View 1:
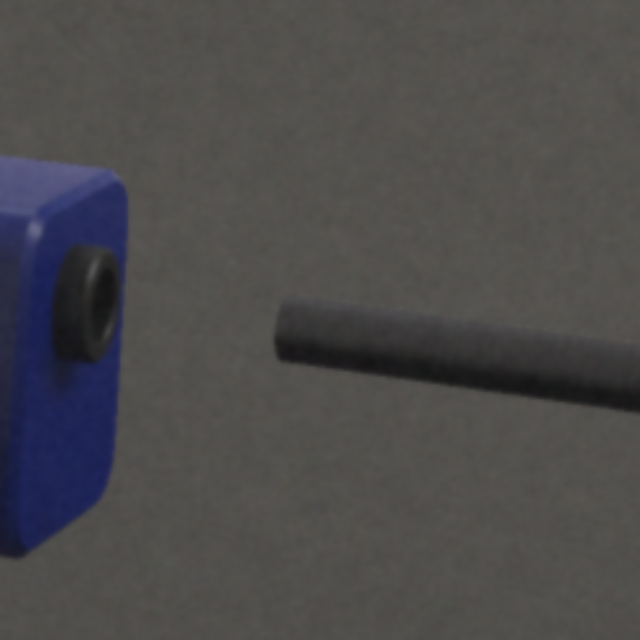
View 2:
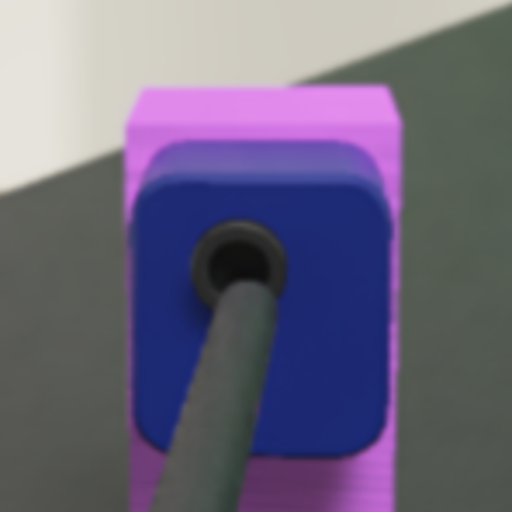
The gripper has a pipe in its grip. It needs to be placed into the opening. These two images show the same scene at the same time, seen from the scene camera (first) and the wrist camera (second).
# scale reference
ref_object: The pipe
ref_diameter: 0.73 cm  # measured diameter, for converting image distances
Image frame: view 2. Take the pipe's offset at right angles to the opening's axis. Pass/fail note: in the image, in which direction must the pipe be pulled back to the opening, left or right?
Left
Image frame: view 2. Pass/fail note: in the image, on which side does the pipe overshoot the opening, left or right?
Right
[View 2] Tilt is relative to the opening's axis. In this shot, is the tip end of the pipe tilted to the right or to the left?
It's tilted to the right.
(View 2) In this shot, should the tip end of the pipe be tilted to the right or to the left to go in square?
It should be tilted to the left.
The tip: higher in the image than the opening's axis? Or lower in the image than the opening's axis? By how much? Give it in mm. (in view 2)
0.0 mm
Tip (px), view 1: (286, 327)
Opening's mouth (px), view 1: (103, 306)
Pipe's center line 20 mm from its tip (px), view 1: (466, 353)
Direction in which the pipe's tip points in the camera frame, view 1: [-0.94, -0.13, 0.31]
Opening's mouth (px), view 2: (238, 271)
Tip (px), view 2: (247, 311)
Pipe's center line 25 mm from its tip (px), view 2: (231, 371)
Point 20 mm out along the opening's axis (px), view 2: (235, 311)
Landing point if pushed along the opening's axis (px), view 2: (249, 272)
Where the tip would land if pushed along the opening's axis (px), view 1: (107, 304)
